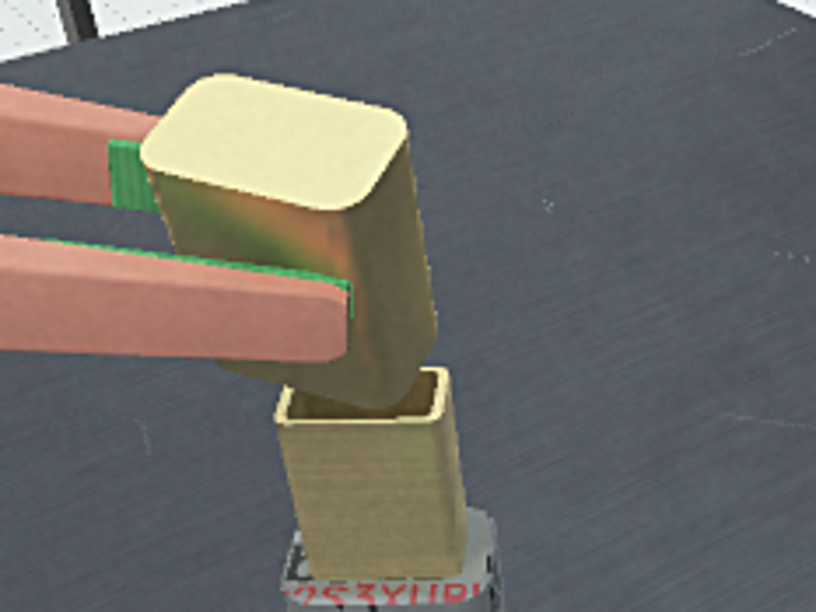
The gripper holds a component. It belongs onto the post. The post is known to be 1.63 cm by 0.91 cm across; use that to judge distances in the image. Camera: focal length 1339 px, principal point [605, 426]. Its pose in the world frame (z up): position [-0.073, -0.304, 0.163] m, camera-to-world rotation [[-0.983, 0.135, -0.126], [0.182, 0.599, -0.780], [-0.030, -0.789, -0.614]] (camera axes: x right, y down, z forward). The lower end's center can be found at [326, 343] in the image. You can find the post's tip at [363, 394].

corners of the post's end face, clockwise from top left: [290, 369], [450, 366], [440, 421], [271, 424]
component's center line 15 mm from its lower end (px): [297, 228]
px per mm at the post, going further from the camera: 5.9
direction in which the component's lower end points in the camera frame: [0.01, 0.62, 0.79]
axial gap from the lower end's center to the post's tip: 6.7 mm
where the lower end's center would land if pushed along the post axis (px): [337, 399]
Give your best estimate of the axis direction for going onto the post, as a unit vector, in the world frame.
[0.00, 0.00, -1.00]
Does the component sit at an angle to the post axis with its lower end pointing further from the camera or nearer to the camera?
further
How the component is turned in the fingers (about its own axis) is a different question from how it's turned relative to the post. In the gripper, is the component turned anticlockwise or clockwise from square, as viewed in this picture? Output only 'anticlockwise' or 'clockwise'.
clockwise
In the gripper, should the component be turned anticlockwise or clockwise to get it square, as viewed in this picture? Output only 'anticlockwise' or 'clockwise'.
anticlockwise
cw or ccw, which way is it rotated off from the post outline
cw
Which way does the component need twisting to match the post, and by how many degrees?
Counterclockwise, 18°
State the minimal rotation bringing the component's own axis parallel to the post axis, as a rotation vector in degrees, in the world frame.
[14, -1, 0]
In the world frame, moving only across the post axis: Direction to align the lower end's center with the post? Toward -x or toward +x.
-x
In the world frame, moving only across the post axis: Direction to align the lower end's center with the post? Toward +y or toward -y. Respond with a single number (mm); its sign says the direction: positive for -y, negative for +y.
0.3
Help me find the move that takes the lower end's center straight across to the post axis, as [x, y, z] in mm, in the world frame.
[-2.5, -0.3, 0.0]
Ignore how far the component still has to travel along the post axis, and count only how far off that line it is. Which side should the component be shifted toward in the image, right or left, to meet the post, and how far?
Right, 2.6 mm
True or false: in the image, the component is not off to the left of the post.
False
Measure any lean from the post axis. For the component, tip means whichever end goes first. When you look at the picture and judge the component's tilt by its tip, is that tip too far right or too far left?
The tip is too far right.
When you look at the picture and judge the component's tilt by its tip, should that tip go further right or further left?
The tip should go further left.
